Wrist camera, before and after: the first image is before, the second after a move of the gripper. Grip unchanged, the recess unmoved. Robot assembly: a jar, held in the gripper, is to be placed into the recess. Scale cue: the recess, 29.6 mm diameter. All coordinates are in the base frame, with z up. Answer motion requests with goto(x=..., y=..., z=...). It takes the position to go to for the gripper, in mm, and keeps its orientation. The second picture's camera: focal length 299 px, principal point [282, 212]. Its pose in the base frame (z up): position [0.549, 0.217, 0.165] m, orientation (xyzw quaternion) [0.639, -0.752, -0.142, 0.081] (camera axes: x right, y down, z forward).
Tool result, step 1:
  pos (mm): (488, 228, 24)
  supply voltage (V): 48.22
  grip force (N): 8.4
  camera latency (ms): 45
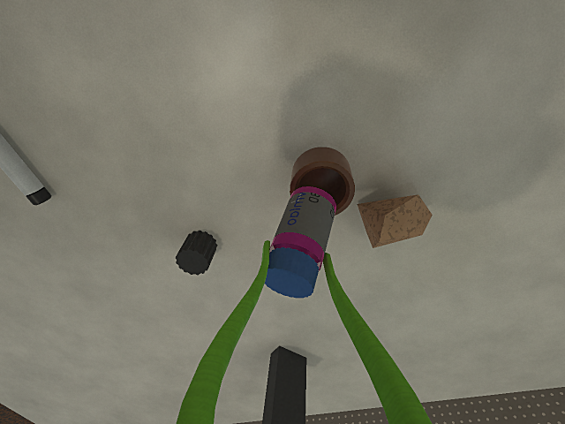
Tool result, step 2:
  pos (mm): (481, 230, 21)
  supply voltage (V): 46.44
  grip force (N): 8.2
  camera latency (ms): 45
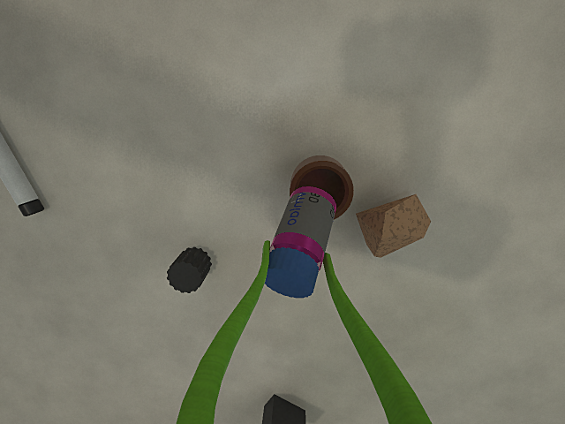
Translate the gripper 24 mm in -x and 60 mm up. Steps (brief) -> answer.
Now at (481, 230, 21)
Move by (-24, 0, 60)
x: 481 - 24 = 457
y: 230 + 0 = 230
z: 21 + 60 = 81
So: goto(x=457, y=230, z=81)
